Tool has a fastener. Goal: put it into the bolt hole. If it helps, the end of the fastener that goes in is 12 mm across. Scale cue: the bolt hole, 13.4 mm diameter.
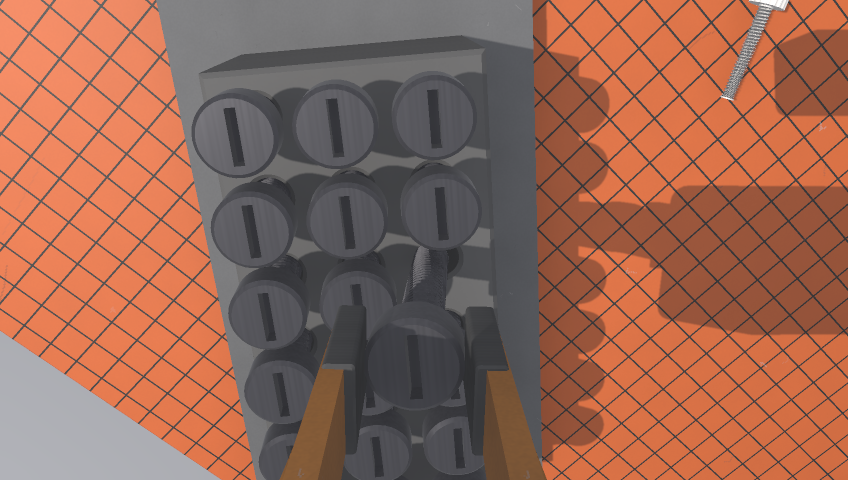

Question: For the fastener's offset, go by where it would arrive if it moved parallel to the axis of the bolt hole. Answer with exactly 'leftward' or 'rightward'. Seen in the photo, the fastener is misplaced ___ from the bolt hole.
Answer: leftward
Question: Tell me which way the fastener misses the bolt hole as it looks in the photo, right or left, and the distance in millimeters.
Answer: Left, 2.8 millimeters
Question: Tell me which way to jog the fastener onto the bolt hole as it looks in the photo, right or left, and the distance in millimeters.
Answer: Right, 2.8 millimeters
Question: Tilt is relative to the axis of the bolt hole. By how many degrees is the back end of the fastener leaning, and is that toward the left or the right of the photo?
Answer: 6°, toward the left.
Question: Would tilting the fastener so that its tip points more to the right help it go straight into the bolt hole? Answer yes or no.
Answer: no
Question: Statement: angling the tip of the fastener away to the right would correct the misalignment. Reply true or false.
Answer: false
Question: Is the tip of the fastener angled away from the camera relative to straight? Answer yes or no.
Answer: yes
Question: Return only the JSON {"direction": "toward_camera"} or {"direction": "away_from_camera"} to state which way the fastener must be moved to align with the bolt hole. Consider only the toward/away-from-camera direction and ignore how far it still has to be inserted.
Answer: {"direction": "away_from_camera"}
